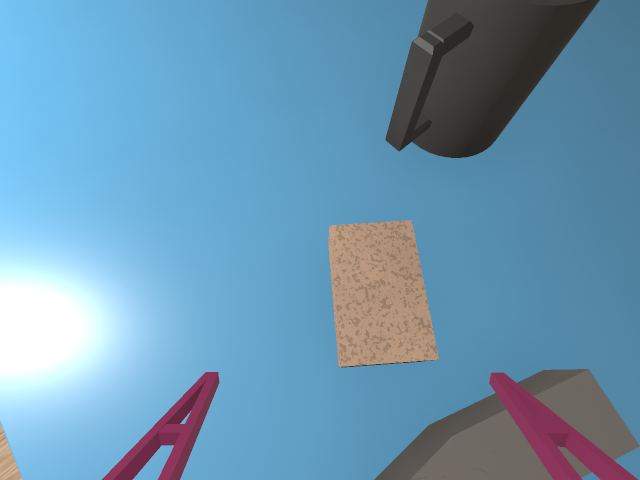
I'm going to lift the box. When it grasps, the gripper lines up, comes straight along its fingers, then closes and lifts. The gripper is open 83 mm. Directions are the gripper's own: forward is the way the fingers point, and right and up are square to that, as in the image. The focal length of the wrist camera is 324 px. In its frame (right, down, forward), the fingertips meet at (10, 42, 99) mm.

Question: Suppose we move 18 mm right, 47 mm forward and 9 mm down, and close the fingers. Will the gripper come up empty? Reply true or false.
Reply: true
